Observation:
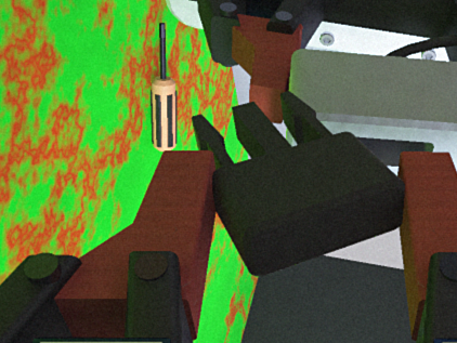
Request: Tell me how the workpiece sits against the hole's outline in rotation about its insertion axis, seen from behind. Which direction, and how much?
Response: Counterclockwise, 8 degrees
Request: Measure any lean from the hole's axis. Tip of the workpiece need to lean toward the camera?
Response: Yes
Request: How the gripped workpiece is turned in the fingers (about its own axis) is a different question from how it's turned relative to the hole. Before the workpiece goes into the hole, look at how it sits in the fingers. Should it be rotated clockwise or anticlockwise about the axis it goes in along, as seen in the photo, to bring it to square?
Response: It should be rotated clockwise.
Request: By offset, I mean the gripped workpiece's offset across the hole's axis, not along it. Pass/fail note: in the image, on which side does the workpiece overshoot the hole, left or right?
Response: Left
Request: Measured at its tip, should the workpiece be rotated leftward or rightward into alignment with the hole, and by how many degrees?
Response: Rightward, 24°
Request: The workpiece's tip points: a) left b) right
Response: a
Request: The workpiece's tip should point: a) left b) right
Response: b
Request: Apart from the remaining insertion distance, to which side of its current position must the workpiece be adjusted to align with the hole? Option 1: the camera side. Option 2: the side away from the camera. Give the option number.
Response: 2
